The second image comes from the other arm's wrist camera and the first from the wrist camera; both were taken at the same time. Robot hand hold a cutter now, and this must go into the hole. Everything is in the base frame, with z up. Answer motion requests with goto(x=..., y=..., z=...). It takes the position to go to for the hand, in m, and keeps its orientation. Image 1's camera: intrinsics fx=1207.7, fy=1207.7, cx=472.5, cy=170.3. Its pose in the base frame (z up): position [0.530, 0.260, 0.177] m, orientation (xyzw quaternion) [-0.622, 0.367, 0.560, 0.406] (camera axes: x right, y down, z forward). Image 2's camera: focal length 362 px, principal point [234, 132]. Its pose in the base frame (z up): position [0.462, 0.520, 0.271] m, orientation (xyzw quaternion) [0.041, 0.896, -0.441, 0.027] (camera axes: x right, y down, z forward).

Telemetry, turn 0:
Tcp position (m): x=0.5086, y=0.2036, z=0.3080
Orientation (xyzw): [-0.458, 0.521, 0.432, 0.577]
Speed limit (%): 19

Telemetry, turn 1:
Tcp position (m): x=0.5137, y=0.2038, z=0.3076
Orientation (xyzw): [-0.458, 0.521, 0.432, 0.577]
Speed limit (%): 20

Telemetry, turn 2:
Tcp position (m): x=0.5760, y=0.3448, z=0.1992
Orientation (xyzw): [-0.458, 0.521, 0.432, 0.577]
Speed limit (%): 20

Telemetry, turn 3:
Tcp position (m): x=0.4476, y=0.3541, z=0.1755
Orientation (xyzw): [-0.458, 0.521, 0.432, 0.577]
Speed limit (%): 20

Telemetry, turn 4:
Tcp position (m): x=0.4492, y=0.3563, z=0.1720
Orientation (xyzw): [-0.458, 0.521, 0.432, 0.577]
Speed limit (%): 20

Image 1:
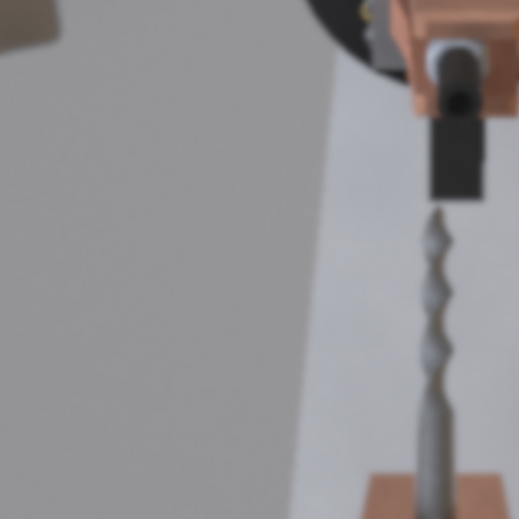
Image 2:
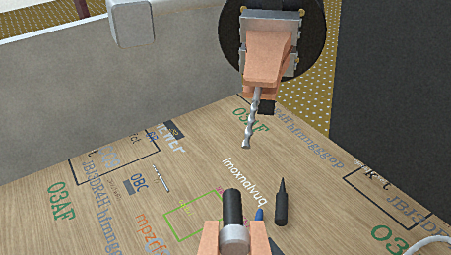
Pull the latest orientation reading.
[-0.458, 0.521, 0.432, 0.577]

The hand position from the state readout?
x=0.4492, y=0.3563, z=0.1720

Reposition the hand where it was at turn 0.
goto(x=0.5086, y=0.2036, z=0.3080)

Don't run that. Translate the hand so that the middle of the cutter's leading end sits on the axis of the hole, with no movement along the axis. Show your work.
Now at x=0.4492, y=0.3563, z=0.1720
Move by x=0.0072, y=0.0001, z=-0.0026
x: 0.4492 + 0.0072 = 0.4564
y: 0.3563 + 0.0001 = 0.3564
z: 0.1720 - 0.0026 = 0.1694
=> goto(x=0.4564, y=0.3564, z=0.1694)
